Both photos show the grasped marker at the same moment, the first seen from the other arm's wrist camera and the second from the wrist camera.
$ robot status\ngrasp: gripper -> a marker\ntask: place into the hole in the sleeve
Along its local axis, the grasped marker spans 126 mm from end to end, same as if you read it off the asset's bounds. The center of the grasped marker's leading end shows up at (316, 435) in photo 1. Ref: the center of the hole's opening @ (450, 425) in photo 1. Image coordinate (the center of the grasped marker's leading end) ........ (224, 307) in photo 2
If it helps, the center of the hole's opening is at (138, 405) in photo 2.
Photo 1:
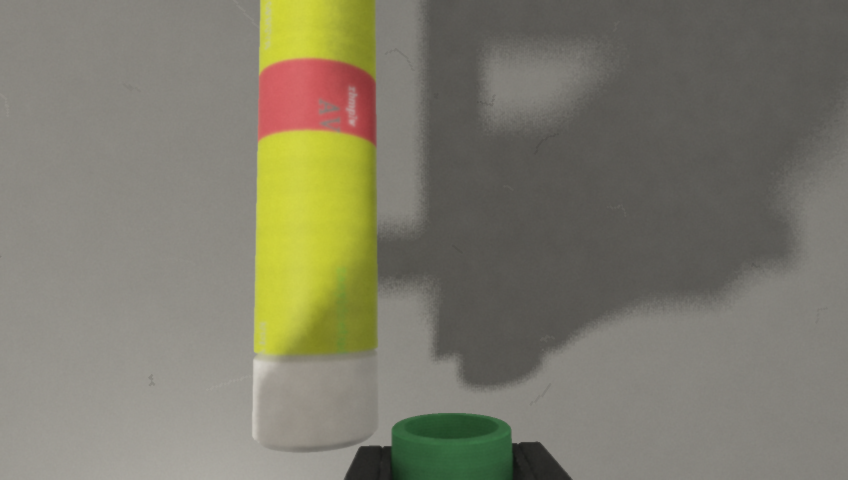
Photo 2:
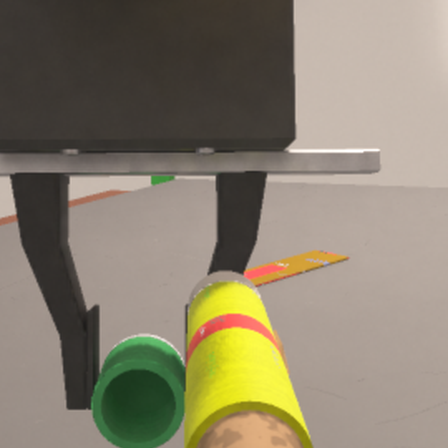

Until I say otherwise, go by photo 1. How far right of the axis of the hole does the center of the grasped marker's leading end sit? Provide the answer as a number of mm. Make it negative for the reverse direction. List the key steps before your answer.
Leading end at (316, 435), hole at (450, 425)
Gap along the axis ≈ 5.3 mm
Pushed straight in, it lands at (316, 473)
Its miss has a component of 131.8 px left
Scale that way ≈ 5.9 px/mm
Offset = 131.8 / 5.9 = 22.3 mm
Final answer: -22.3
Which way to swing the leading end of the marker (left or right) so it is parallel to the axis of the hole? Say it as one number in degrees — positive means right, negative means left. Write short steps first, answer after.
Leading end at (316, 435)
50 mm back along its center line: (318, 104)
If it were straight, that would be at (318, 104)
The difference has a component of 0.0 px right
At about 6.47 px/mm, that's 0.0 / 6.47 = 0.0 mm
Its rear end leans asin(0.0 / 50) = 0° that way
Final answer: 0
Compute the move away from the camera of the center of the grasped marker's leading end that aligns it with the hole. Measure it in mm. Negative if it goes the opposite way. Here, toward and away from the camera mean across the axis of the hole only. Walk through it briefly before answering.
Photo 1: leading end at (316, 435), hole at (450, 425)
Photo 2: leading end at (224, 307), hole at (138, 405)
Let g be the gap along the axis, d the offset away from photo 1's camera, and s the offset to the right in photo 1
s ≈ -22.4 mm
In photo 1 it looks -1.3 mm out along the axis: 0.97 g + 0.24 d + 0.03 s = -1.3
In photo 2 it looks -25.7 mm out along the axis: 0.34 g + 0.92 d + 0.21 s = -25.7
Solving: g = 5.5 mm, d = -24.9 mm
Final answer: 24.9
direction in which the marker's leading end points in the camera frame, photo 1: [0.02, 0.99, -0.11]
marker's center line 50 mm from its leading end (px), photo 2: (234, 371)
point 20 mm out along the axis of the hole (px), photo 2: (132, 437)
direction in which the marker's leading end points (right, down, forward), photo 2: [-0.03, -0.03, 1.00]
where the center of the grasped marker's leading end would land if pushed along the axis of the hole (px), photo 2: (224, 301)
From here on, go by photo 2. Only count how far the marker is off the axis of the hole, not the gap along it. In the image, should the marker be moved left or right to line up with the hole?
Left
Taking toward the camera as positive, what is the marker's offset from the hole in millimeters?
26.8 mm
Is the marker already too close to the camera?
Yes
